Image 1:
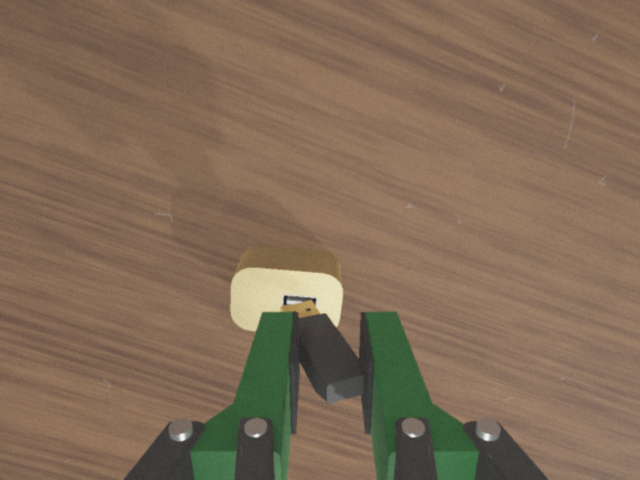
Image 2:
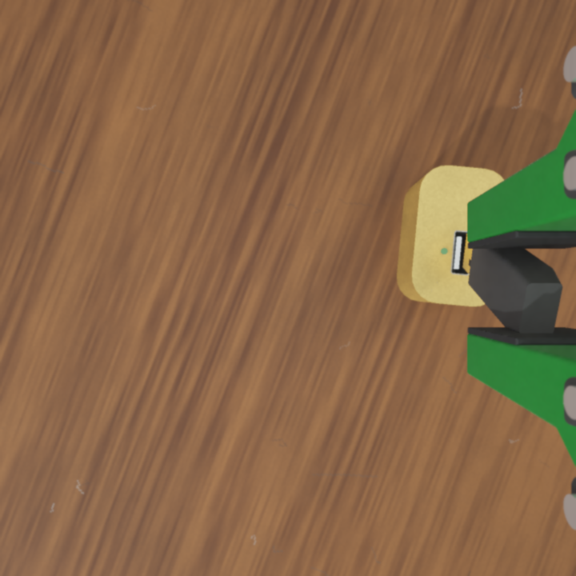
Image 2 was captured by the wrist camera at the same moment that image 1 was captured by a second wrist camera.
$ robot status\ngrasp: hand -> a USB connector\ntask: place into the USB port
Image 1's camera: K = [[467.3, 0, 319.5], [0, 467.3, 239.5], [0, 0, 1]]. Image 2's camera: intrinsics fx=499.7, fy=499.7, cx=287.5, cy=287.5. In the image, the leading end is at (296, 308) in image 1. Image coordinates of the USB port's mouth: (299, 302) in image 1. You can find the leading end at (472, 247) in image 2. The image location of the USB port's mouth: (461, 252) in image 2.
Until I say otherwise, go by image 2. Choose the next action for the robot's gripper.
Swing the USB connector's tail end 20° up in the image and 7° away from the camera, pivoting on its leading end. Turn it 5° clockwise, as seen from its tail end. Shift the USB connector 0.8 mm down in the image and 1.2 mm toward the camera. Then guide it straight in.
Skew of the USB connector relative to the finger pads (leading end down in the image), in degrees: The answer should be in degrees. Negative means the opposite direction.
-21
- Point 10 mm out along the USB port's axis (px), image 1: (298, 316)
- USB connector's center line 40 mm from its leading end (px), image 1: (339, 379)
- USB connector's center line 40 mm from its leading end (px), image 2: (531, 301)
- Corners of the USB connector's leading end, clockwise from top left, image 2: (467, 227), (483, 227), (478, 267), (462, 267)
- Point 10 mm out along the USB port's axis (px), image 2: (474, 250)
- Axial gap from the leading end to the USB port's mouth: 6.2 mm
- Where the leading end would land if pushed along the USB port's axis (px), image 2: (465, 249)
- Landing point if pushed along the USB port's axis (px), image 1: (296, 299)
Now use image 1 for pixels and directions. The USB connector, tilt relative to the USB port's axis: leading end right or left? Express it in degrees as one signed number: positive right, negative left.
-21
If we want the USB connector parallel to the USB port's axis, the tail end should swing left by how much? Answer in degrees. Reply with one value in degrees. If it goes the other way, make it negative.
+21
